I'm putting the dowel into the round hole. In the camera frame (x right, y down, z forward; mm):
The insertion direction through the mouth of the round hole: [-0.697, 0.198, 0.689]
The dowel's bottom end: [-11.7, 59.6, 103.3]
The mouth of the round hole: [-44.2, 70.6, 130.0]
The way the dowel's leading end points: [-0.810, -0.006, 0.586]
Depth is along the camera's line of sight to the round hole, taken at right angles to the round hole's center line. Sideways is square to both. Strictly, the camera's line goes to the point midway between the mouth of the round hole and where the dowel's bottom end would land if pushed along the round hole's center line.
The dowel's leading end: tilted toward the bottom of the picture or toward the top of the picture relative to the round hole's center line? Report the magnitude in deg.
up, 5 deg
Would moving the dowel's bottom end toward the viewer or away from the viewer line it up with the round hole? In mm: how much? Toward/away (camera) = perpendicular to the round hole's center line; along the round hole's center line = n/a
toward, 1.8 mm
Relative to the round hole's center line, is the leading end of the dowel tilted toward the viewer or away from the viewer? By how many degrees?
toward, 14 deg
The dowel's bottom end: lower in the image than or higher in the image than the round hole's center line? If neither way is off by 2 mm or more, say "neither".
higher
